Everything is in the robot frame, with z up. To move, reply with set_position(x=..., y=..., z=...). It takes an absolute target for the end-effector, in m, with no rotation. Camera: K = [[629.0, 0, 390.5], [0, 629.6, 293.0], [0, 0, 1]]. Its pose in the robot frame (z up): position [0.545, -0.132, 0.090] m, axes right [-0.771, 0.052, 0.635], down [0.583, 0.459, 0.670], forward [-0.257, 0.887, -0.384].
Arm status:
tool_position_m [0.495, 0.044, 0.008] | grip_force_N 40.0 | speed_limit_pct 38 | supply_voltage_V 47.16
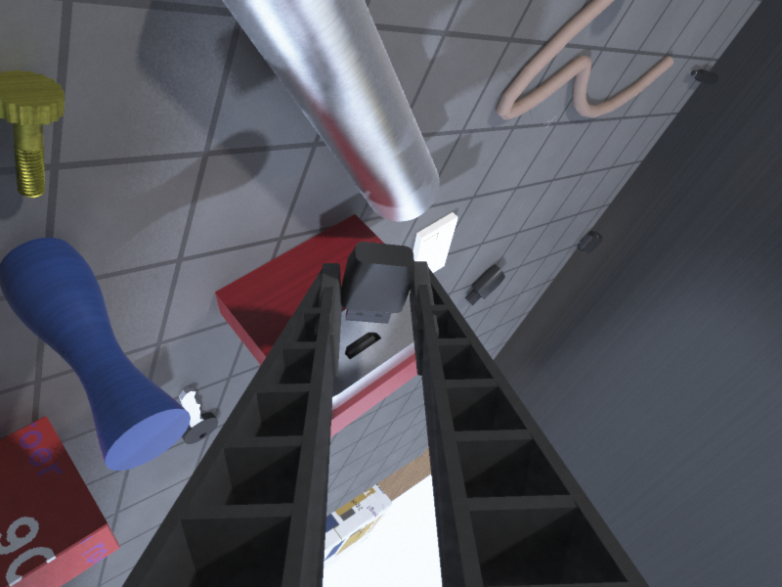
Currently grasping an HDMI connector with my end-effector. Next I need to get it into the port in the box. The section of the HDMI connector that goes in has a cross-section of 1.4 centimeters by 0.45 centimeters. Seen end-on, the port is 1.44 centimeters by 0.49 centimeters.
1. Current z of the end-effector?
0.008 m
